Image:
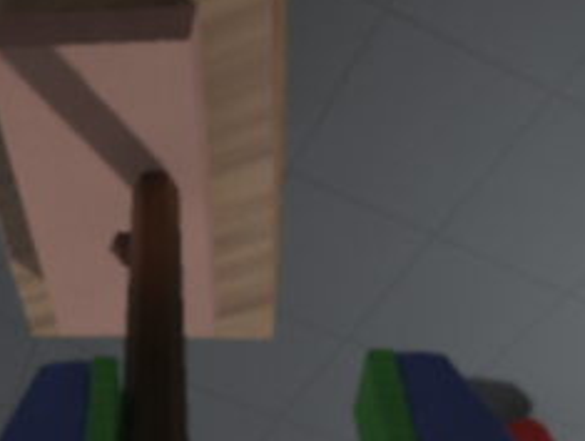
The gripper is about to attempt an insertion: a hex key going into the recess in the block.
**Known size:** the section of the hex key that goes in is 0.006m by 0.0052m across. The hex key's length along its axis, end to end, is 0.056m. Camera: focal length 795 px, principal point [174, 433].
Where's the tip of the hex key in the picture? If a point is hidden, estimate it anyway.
[155, 189]

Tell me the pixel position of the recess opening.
[132, 249]

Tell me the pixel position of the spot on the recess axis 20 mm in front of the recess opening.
[107, 354]

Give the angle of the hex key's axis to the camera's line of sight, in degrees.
28

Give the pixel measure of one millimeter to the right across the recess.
7.4

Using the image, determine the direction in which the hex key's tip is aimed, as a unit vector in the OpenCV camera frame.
[-0.01, -0.71, 0.70]

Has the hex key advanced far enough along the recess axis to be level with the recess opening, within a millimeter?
Yes

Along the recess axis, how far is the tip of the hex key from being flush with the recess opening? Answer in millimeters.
0.6 mm

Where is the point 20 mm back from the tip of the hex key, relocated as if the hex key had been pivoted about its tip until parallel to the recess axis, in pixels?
[131, 296]

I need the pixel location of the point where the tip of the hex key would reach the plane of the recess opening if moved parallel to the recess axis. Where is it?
[156, 186]

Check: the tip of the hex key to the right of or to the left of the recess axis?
Right

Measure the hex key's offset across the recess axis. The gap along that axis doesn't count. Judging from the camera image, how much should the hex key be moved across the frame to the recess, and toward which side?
1.2 mm toward the left

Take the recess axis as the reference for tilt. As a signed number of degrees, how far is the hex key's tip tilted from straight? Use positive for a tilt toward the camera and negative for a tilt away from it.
-8°

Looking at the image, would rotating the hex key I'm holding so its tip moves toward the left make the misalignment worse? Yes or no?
Yes

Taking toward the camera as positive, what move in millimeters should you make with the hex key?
-10.8 mm

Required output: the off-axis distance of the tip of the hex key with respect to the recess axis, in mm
10.8
